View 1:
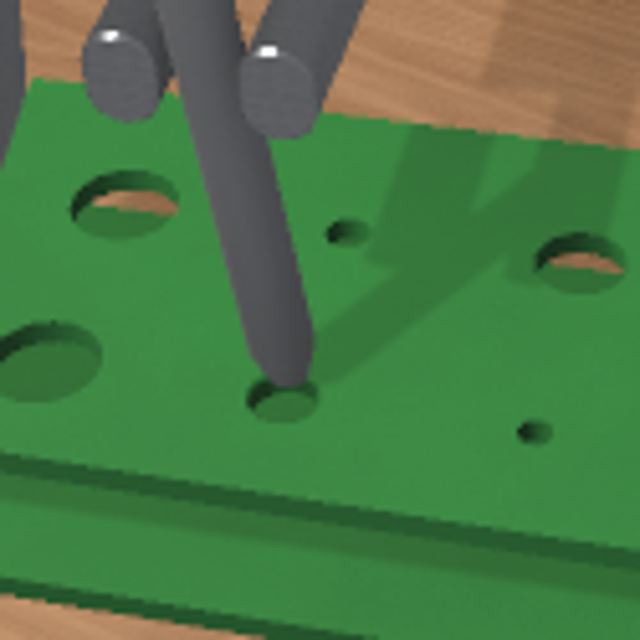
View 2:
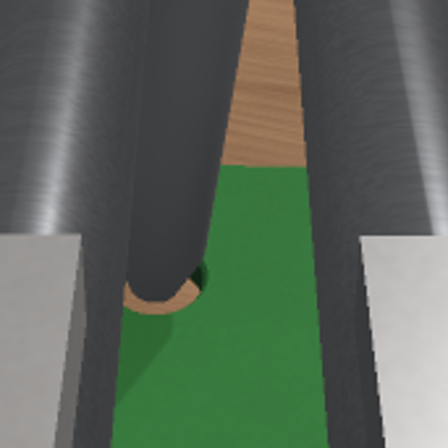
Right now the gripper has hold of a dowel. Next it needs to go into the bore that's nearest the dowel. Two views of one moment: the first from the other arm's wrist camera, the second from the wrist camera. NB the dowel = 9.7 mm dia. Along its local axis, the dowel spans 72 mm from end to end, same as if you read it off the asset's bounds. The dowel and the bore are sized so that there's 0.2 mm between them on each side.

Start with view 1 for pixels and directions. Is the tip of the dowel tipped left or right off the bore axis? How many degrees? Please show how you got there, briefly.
Tip at (290, 375)
50 mm back along its center line: (216, 85)
If it were straight, that would be at (265, 89)
The difference has a component of 48.0 px left
At about 7.79 px/mm, that's 48.0 / 7.79 = 6.2 mm
Its rear end leans asin(6.2 / 50) = 7° that way, so its tip points right
Answer: 7 degrees right

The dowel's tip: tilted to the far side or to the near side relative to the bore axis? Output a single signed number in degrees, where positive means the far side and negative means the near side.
-3

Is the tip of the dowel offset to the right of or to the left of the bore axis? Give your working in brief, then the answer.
Tip at (290, 375), bore at (284, 396)
Gap along the axis ≈ 1.5 mm
Pushed straight in, it lands at (290, 383)
Its miss has a component of 7.6 px right
Scale that way ≈ 7.06 px/mm
Offset = 7.6 / 7.06 = 1.1 mm
Answer: Right

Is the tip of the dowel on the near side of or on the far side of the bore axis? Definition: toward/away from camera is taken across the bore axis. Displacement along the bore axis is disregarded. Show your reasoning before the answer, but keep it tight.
View 1: tip at (290, 375), bore at (284, 396)
View 2: tip at (153, 284), bore at (157, 276)
Let g be the gap along the axis, d the offset away from view 1's camera, and s the offset to the right in view 1
s ≈ 1.1 mm
In view 1 it looks 2.9 mm out along the axis: 0.72 g + 0.69 d = 2.9
In view 2 it looks -0.8 mm out along the axis: 0.71 g - 0.68 d - 0.18 s = -0.8
Solving: g = 1.6 mm, d = 2.5 mm
Answer: Far side
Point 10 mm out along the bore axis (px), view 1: (279, 343)
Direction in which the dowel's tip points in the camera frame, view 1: [0.16, 0.79, 0.59]
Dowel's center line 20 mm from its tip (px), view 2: (176, 137)
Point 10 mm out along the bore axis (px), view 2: (155, 205)
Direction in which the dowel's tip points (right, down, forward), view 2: [-0.14, 0.86, 0.48]
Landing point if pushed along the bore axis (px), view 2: (153, 295)

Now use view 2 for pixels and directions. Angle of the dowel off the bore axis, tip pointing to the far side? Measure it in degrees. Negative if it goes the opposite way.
1
